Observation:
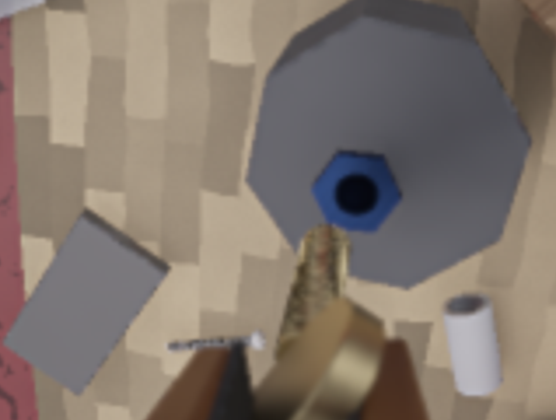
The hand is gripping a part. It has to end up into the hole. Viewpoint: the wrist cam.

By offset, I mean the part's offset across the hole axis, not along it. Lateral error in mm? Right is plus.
-4 mm
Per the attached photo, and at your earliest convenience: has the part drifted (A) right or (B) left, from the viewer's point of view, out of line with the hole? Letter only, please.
B
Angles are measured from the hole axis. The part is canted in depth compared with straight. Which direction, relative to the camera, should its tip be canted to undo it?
Away from the camera
